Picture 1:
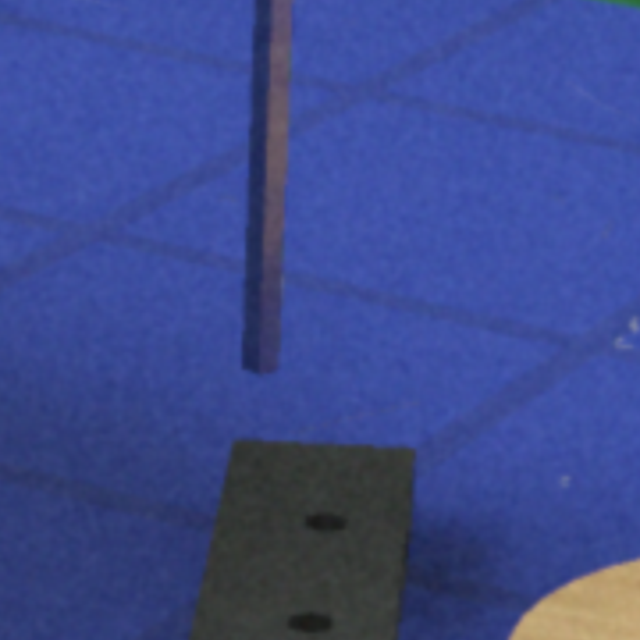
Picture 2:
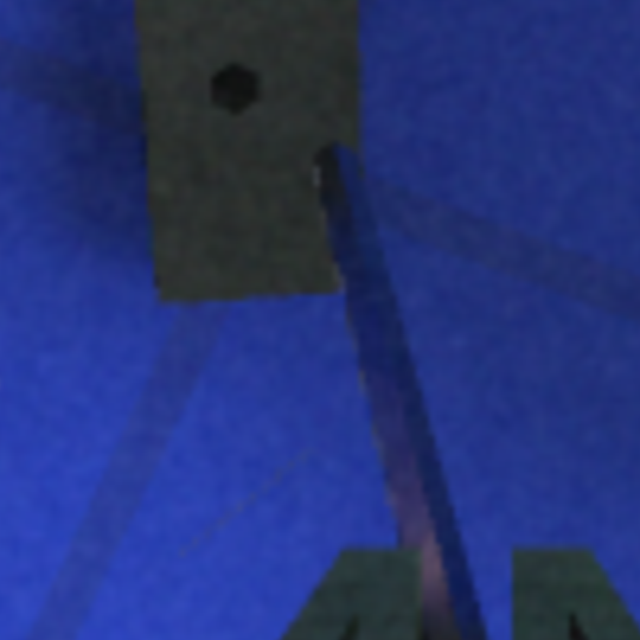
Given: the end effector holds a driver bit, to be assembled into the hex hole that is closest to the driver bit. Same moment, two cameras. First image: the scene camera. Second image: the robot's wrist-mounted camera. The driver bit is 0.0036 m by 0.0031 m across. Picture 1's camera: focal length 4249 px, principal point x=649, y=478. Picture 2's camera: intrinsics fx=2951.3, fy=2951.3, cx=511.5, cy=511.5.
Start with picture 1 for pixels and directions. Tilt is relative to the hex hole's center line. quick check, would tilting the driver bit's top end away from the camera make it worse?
no
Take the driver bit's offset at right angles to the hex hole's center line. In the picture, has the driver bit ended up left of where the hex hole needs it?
Yes
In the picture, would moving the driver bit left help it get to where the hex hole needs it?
No
